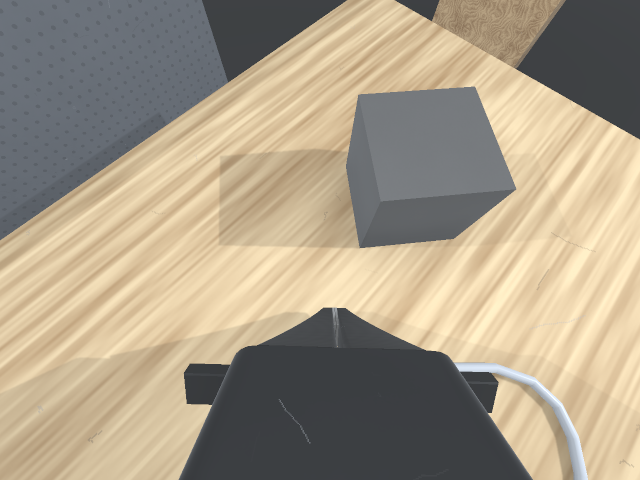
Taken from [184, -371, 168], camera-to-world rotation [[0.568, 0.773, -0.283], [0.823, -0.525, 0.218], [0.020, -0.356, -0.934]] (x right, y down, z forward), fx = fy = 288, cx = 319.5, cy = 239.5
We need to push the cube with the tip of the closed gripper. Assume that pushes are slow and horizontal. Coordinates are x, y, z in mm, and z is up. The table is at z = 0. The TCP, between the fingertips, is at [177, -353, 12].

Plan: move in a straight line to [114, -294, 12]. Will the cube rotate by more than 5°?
Yes

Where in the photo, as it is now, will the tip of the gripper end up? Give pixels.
[351, 177]

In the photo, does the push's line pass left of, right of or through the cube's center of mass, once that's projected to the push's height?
Left of it

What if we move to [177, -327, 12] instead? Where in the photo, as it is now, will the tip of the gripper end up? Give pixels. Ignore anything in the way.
[371, 289]

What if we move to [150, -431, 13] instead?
[172, 362]

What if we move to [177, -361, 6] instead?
[321, 326]

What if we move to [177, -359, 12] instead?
[324, 323]

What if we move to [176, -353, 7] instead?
[332, 316]
